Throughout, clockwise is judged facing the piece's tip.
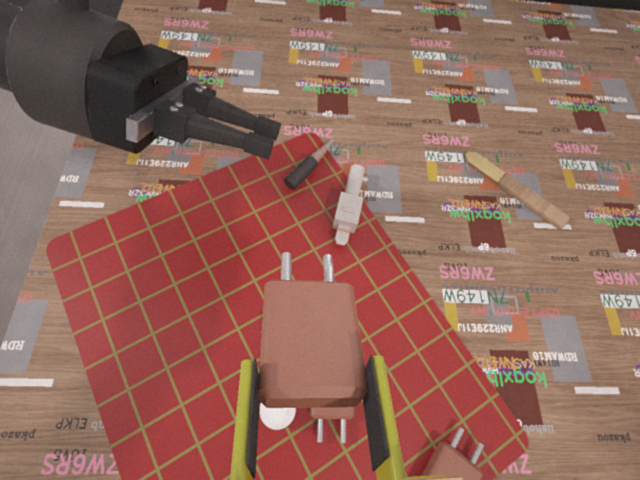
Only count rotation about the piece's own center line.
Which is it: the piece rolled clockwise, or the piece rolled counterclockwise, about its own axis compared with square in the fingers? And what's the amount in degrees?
Counterclockwise, 5°
